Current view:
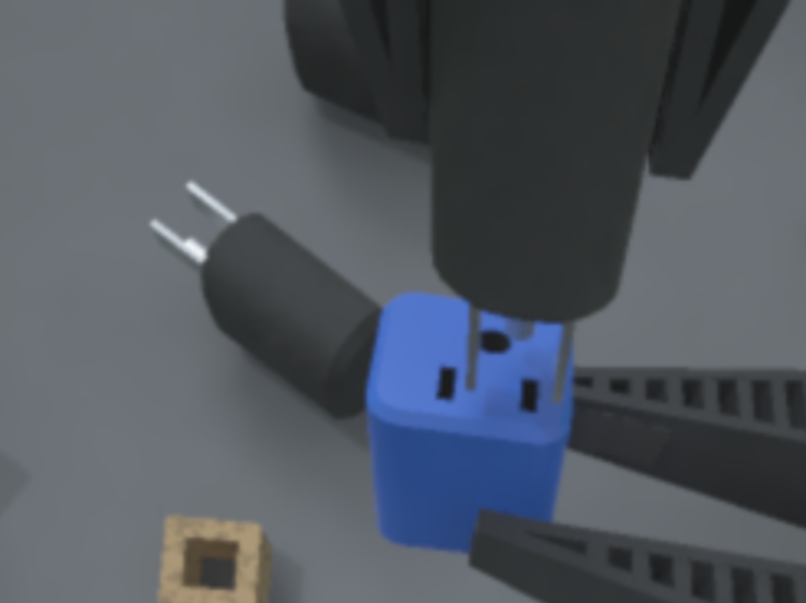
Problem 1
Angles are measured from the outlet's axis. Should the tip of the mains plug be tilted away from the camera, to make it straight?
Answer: No

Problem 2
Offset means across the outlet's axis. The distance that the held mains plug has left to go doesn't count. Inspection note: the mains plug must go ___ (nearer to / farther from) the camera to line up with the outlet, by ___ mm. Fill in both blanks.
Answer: Farther from, 2.5 mm

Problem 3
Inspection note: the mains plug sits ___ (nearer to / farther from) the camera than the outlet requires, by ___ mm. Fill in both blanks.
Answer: Nearer to, 2.5 mm

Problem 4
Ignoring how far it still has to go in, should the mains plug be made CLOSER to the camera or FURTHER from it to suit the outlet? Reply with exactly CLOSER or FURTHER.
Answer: FURTHER

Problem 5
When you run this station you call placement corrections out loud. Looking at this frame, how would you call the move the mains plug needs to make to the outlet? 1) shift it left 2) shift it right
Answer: 1
